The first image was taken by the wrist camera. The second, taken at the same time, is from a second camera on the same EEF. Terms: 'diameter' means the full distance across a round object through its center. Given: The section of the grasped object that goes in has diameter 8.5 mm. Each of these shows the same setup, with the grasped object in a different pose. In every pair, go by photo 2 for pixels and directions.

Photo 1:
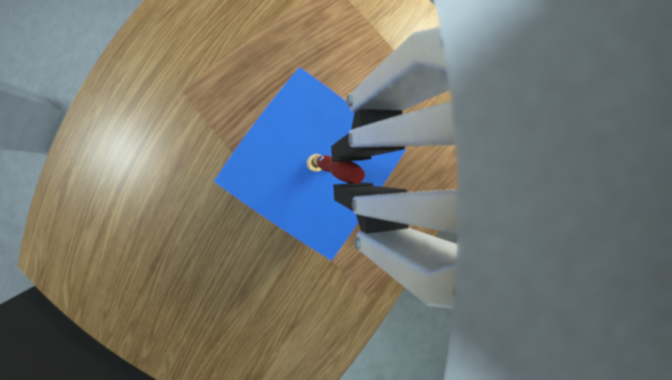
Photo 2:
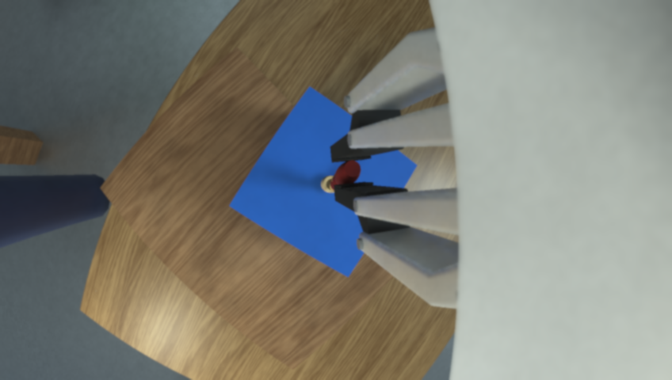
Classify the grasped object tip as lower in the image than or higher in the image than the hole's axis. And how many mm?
lower, 1.5 mm
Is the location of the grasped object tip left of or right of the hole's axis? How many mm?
right, 0.3 mm
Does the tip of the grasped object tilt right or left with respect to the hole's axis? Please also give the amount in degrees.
right, 6°
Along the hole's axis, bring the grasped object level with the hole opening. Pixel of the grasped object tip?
(331, 186)
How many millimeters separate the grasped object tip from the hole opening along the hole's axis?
Hard to tell at this size: roughly 0 to 19 mm. A closer look would help.

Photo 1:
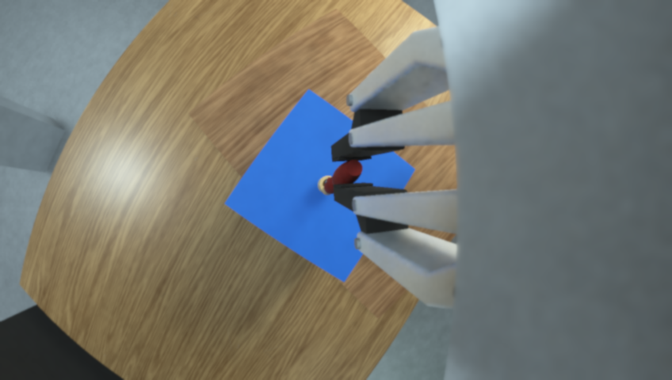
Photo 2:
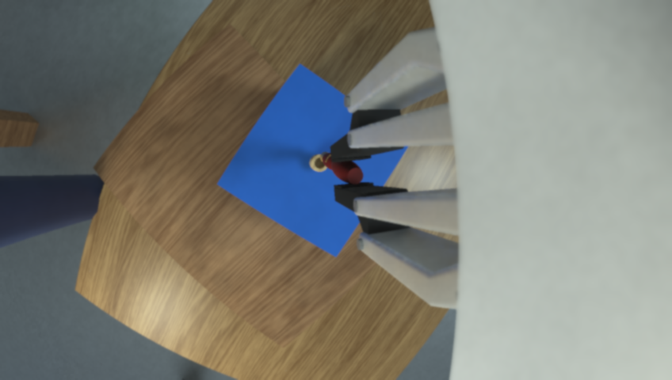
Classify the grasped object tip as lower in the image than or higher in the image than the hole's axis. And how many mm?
higher, 5.0 mm
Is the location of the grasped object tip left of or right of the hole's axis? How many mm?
right, 2.6 mm
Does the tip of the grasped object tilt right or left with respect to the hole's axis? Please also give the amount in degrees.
0°
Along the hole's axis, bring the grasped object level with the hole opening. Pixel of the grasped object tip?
(323, 156)
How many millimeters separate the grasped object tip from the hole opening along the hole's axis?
Hard to tell at this size: roughly 0 to 18 mm. A closer look would help.

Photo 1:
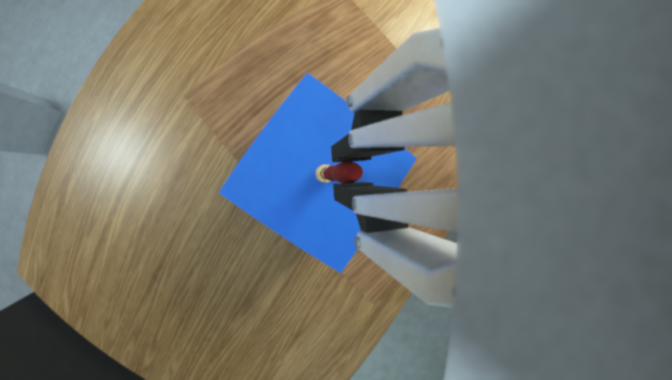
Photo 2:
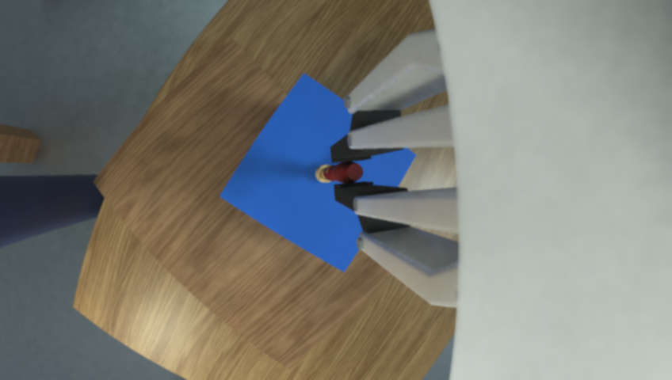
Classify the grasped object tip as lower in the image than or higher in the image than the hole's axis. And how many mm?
0.0 mm
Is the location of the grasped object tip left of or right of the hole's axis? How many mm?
0.0 mm
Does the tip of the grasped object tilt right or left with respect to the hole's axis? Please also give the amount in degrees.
0°
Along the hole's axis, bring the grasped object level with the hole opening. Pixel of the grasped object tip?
(326, 173)
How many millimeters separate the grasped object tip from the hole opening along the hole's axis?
Hard to tell at this size: roughly 0 to 8 mm. A closer look would help.

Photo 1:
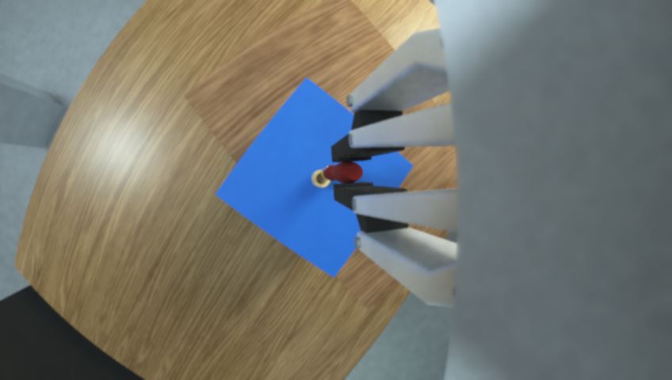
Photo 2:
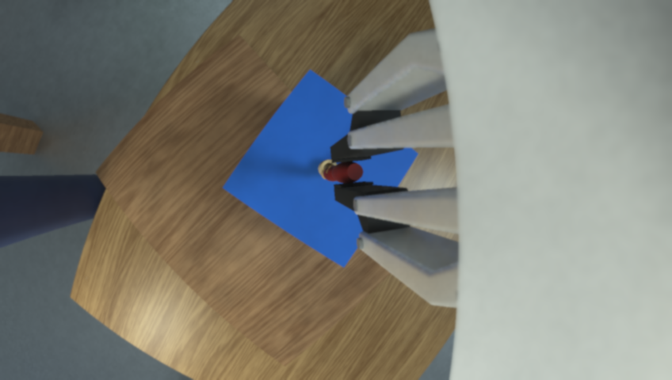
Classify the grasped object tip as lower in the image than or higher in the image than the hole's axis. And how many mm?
lower, 4.6 mm
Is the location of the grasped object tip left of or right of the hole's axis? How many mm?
left, 2.7 mm
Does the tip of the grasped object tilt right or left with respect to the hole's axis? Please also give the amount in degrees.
0°
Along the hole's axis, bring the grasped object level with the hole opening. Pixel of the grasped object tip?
(325, 174)
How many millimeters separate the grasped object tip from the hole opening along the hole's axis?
Hard to tell at this size: roughly 0 to 10 mm. A closer look would help.

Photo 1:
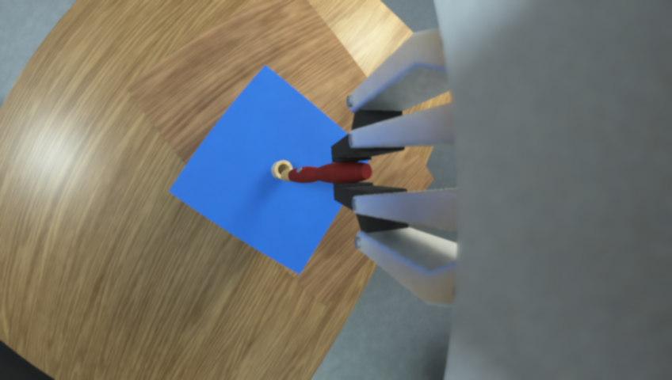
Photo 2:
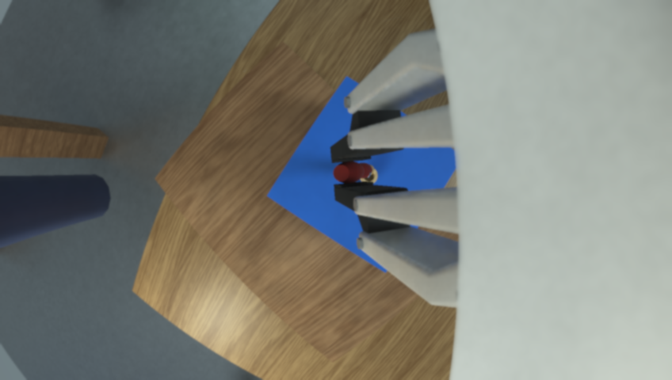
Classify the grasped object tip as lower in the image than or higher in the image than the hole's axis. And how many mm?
higher, 4.6 mm
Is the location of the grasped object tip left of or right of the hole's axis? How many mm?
left, 0.3 mm
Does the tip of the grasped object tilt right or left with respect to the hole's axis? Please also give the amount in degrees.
right, 16°
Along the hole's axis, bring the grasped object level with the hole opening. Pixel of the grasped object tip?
(368, 169)
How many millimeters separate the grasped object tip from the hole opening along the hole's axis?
Hard to tell at this size: roughly 0 to 12 mm. A closer look would help.
